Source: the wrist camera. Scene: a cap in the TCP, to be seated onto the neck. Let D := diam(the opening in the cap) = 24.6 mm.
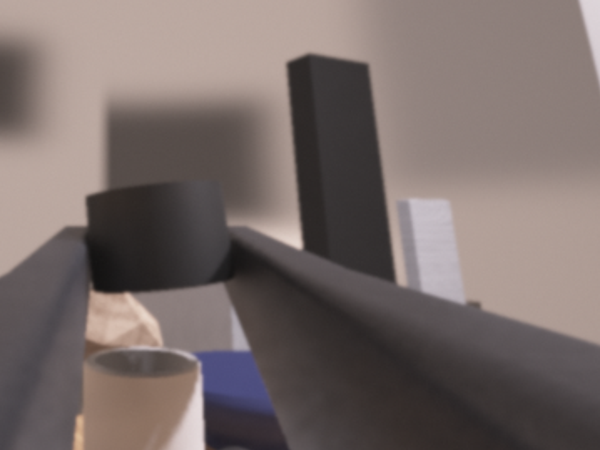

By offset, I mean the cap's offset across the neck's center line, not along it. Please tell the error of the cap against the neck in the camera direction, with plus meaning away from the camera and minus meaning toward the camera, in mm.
-7.2 mm
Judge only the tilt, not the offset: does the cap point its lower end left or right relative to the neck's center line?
Right
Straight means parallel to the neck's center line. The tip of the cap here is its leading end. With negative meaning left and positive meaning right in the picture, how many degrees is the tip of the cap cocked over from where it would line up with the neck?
6°
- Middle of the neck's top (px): [141, 359]
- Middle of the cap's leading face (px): [163, 284]
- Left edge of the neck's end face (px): [86, 358]
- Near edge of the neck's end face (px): [140, 374]
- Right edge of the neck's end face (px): [197, 360]
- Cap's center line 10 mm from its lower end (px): [157, 233]
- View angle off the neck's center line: 78 degrees
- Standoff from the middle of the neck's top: 15.5 mm
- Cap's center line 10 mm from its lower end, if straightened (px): [162, 232]
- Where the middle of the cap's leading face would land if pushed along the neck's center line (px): [165, 368]
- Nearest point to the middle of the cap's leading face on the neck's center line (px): [141, 280]
